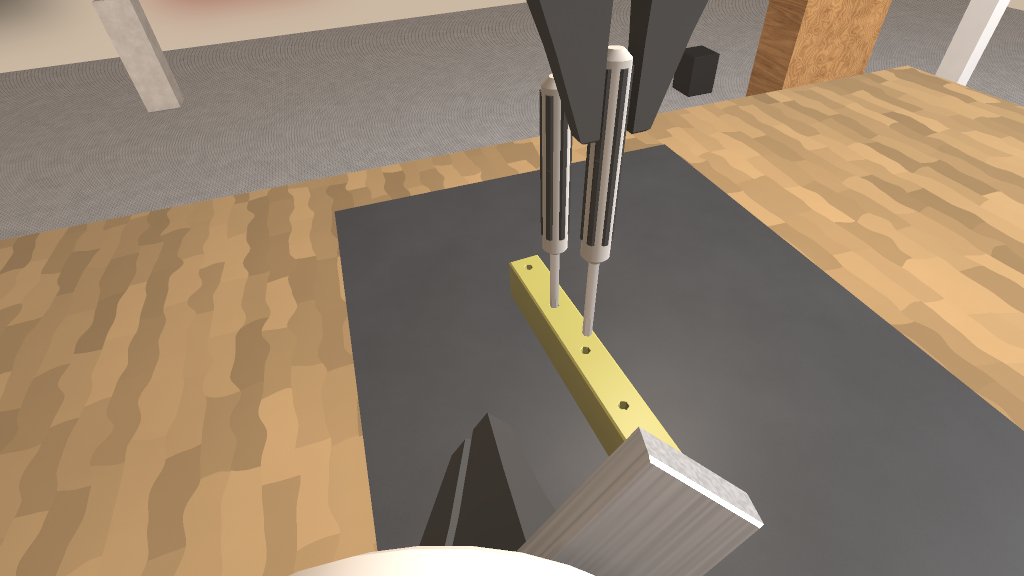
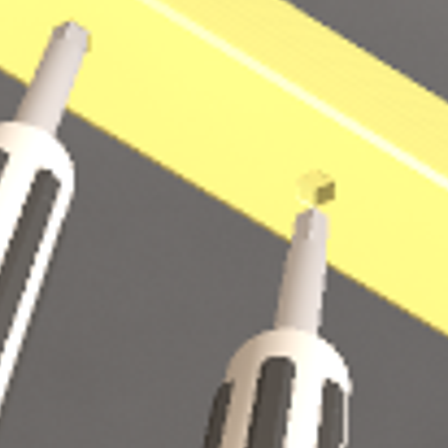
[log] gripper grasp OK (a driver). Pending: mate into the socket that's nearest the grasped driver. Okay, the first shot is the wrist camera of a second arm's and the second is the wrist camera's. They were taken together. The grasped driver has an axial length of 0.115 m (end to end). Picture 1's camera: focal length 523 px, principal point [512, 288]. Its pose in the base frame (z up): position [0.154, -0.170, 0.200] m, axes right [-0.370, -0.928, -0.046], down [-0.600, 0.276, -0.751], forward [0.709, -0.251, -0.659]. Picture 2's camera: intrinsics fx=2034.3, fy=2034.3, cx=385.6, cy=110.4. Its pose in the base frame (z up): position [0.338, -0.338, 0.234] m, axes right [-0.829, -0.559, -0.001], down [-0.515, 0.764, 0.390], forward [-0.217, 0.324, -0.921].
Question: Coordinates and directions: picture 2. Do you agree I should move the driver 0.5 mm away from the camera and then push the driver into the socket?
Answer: Not yet. Tilt the driver's back end 5° away from the camera, pivoting on its leading end. Then make that move, and push it straight in.
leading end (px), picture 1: [586, 333]
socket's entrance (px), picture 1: [585, 350]
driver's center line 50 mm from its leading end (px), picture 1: [596, 233]
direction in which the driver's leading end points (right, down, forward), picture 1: [0.01, 0.81, 0.59]
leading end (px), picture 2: [312, 224]
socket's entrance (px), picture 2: [315, 189]
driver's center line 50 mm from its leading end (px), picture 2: [280, 432]
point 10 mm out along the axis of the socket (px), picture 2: [312, 228]
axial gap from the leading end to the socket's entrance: 10.1 mm
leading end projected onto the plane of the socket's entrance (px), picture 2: [315, 185]
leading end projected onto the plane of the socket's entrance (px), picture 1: [585, 349]
